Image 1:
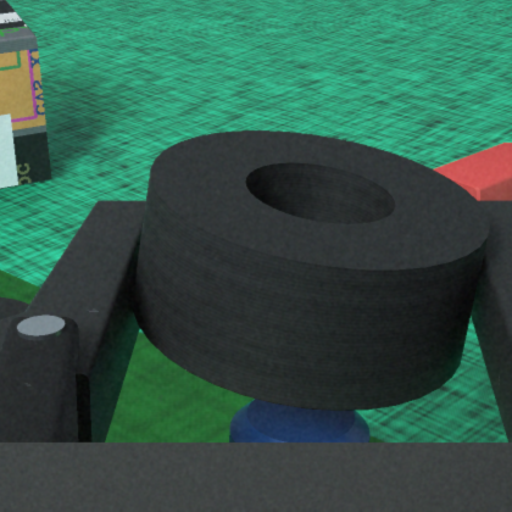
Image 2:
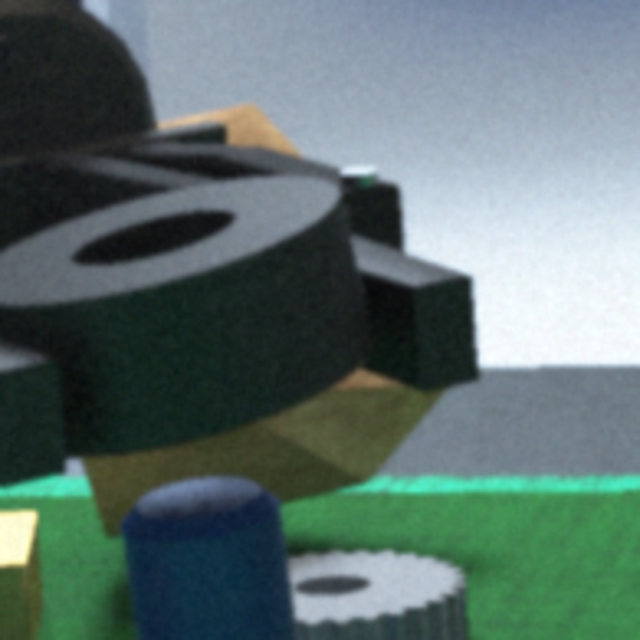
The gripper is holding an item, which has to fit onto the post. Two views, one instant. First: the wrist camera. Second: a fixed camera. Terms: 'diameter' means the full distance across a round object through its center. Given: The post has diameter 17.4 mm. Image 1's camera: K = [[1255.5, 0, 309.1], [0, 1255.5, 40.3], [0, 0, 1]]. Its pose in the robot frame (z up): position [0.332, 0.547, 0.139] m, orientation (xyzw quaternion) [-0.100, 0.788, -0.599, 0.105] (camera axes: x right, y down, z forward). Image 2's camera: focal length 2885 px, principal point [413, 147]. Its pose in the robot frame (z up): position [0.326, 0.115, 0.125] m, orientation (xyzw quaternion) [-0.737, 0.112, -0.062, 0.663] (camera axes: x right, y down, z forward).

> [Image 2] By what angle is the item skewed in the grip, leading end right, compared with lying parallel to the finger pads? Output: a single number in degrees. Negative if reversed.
9.2

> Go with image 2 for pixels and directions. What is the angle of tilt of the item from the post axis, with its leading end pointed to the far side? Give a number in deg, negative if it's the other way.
1.0

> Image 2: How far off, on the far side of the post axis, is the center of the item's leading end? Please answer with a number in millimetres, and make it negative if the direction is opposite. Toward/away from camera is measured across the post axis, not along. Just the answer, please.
-0.1

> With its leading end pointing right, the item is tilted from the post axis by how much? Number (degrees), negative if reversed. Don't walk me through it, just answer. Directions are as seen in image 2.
6.3

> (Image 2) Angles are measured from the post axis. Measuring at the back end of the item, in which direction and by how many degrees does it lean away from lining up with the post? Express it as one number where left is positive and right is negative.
+6.3°

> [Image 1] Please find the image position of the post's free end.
[300, 414]

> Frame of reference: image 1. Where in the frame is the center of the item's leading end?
[298, 319]

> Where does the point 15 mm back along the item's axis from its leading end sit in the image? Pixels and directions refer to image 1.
[318, 206]

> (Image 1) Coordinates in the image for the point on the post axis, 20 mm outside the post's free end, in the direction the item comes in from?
[309, 263]

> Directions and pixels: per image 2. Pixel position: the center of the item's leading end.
[192, 385]

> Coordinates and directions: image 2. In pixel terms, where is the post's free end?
[198, 497]

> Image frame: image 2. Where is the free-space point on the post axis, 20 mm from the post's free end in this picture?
[172, 318]

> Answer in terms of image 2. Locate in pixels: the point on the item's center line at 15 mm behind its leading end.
[157, 253]

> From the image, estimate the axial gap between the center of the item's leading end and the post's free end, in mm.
12.4 mm

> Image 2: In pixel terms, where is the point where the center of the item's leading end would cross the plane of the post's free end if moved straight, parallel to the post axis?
[208, 496]

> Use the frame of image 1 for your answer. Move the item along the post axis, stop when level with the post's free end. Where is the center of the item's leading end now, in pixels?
[293, 411]

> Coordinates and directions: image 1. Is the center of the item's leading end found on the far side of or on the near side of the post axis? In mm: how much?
far side, 0.6 mm

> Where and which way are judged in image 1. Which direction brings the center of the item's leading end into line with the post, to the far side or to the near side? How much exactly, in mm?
near side, 0.6 mm
